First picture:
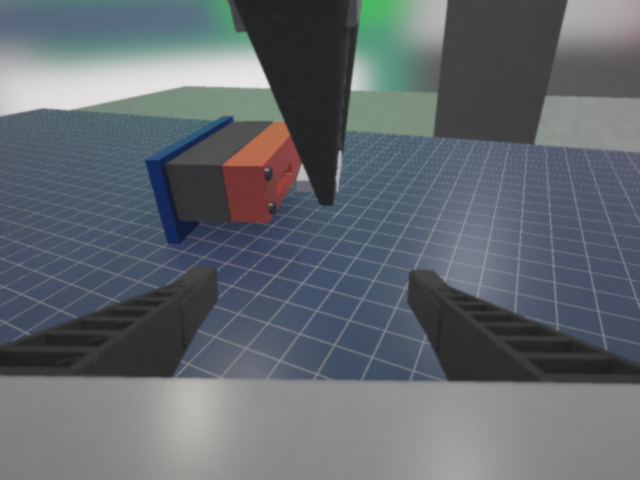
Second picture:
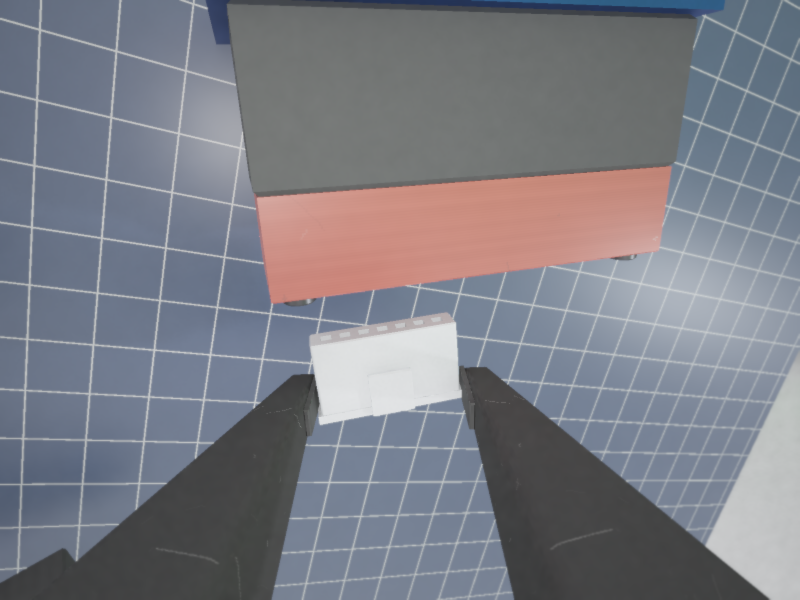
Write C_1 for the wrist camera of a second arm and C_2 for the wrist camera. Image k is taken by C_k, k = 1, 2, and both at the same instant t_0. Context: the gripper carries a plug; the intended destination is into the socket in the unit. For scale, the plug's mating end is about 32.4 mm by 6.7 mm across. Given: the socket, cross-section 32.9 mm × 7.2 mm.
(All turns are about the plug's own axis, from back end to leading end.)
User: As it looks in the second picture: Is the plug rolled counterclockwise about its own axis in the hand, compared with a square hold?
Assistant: Yes
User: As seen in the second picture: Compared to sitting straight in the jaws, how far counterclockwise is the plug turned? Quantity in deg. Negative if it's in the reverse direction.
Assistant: 10
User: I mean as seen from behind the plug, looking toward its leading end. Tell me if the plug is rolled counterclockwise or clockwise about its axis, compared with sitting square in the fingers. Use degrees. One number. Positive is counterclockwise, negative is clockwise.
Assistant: -10
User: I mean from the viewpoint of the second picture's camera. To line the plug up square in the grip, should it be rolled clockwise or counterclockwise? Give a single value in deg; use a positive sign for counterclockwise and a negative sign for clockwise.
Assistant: -10
